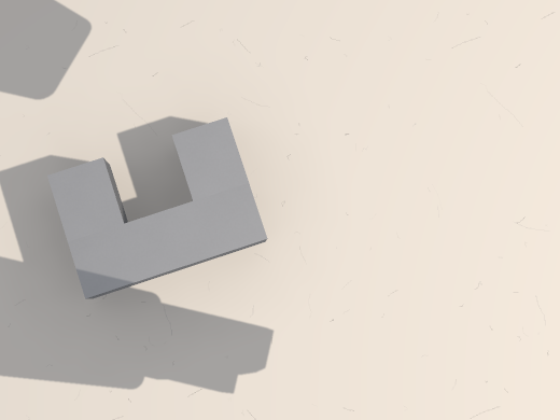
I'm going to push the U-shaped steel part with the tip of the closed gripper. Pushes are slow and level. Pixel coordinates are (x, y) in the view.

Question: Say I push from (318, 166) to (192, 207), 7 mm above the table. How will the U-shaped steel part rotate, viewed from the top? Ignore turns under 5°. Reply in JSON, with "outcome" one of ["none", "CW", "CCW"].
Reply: {"outcome": "none"}
